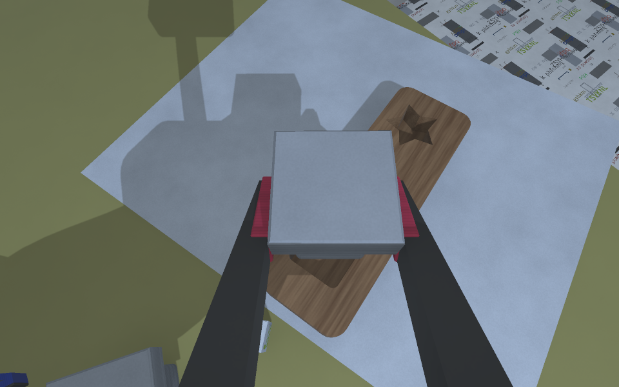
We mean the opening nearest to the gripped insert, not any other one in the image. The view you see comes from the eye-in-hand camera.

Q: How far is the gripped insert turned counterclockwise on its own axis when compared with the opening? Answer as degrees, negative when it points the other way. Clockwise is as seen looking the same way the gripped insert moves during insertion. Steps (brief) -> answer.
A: Across its bottom, its midline runs from [296, 226] to [362, 225]
Matched to the opening, that would run from [302, 208] to [357, 244]
So it's rolled about 35° counterclockwise
So: 35

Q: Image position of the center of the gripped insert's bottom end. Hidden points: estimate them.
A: [329, 226]

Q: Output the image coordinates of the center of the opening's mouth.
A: [326, 249]

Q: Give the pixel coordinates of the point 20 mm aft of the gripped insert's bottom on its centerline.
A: [331, 210]

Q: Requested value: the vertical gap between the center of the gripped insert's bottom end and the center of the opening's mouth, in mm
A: 38.8

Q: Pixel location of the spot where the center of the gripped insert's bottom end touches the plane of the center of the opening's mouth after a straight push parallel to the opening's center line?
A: [326, 247]
